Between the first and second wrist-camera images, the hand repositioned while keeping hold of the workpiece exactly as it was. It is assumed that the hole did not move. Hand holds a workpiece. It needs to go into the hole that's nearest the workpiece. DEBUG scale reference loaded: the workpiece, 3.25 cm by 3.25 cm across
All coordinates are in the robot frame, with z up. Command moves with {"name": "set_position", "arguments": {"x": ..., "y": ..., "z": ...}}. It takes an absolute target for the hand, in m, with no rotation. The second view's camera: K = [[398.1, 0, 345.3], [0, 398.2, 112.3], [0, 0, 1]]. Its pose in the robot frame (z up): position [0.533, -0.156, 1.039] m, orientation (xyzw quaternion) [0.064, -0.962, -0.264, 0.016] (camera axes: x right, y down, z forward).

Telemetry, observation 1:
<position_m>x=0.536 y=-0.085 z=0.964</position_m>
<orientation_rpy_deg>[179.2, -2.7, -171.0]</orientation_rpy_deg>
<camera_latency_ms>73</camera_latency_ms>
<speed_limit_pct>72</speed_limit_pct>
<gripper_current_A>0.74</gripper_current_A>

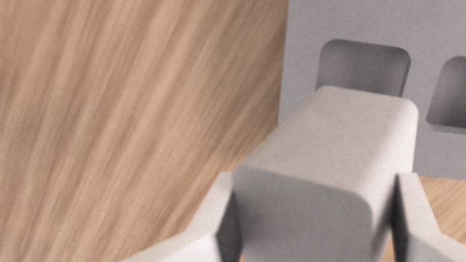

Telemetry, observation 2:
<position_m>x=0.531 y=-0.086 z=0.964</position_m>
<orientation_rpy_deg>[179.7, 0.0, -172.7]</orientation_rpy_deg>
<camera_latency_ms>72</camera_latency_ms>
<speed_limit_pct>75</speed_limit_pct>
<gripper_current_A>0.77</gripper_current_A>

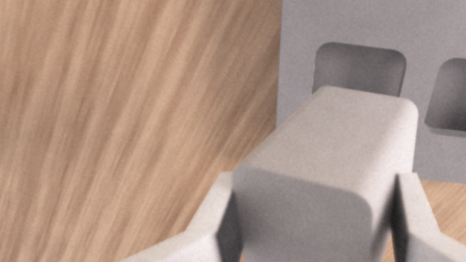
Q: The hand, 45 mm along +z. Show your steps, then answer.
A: Now at x=0.531 y=-0.086 z=0.964
Move by x=0.000 y=0.000 z=0.045
x: 0.531 + 0.000 = 0.531
y: -0.086 + 0.000 = -0.086
z: 0.964 + 0.045 = 1.009
Final answer: {"name": "set_position", "arguments": {"x": 0.531, "y": -0.086, "z": 1.009}}
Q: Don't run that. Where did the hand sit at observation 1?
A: x=0.536 y=-0.085 z=0.964
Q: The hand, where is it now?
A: x=0.531 y=-0.086 z=0.964
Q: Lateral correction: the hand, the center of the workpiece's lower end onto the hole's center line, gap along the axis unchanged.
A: {"name": "set_position", "arguments": {"x": 0.531, "y": -0.082, "z": 0.964}}
